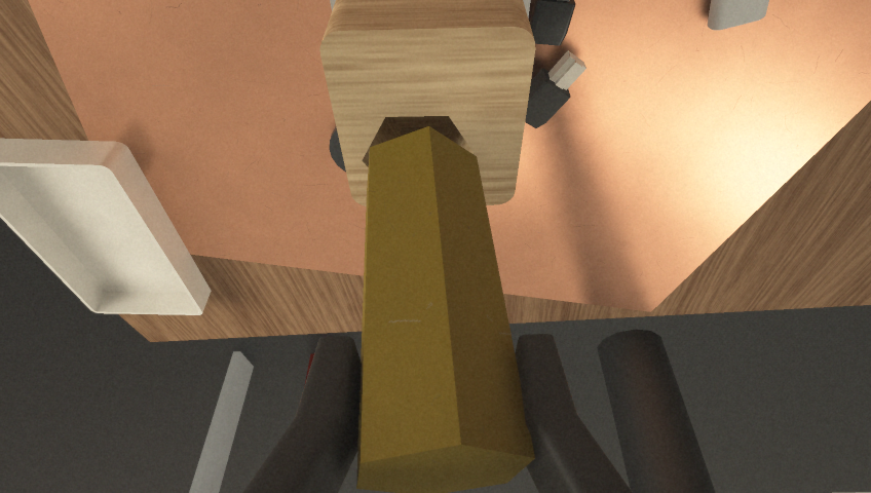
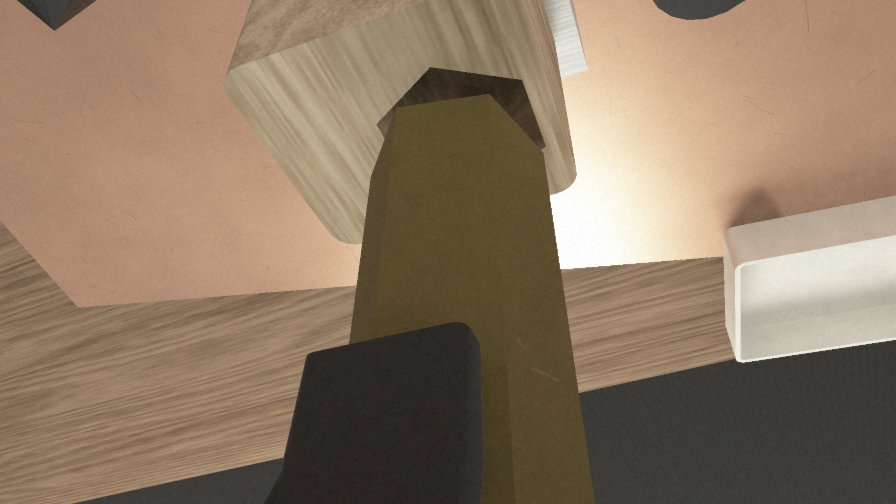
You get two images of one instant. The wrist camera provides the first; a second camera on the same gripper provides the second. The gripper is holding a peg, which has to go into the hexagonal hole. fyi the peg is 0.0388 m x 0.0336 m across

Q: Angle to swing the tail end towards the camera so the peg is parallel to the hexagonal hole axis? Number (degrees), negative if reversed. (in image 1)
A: +1.0
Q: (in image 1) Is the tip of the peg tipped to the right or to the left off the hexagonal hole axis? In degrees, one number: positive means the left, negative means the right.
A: +4.2
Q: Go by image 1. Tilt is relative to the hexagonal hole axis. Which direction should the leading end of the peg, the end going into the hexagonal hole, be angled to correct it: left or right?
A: right
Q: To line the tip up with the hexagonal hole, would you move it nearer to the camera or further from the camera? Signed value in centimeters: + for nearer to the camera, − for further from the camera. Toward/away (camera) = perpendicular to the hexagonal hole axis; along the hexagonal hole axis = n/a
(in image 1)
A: -0.15
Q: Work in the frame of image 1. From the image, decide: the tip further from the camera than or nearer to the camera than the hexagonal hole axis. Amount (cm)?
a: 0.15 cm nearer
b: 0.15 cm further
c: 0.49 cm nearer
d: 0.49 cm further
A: a
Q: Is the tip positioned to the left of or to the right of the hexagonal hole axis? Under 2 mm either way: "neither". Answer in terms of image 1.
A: neither
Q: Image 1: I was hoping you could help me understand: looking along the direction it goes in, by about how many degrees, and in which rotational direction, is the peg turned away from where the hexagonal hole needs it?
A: 19.3° counterclockwise
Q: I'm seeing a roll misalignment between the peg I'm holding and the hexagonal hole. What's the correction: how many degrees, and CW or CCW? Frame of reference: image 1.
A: 19.3° CW
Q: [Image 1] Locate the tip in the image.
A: [420, 175]
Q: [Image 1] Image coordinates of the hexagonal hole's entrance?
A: [419, 159]
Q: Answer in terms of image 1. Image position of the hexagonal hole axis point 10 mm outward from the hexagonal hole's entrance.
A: [418, 179]
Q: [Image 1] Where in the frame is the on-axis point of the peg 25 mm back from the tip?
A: [424, 233]
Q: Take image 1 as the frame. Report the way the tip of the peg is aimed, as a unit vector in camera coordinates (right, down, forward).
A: [-0.07, -0.77, 0.63]
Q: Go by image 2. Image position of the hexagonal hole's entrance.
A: [462, 135]
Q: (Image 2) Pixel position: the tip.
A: [455, 164]
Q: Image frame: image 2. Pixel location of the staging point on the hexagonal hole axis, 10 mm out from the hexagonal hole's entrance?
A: [462, 165]
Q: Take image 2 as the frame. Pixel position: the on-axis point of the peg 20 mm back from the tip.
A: [456, 226]
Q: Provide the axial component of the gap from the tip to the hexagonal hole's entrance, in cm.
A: 0.98 cm
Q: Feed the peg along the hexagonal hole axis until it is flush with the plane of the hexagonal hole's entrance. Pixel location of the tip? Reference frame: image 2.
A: [455, 135]
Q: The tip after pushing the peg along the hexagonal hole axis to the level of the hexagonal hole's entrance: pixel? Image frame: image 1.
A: [420, 156]
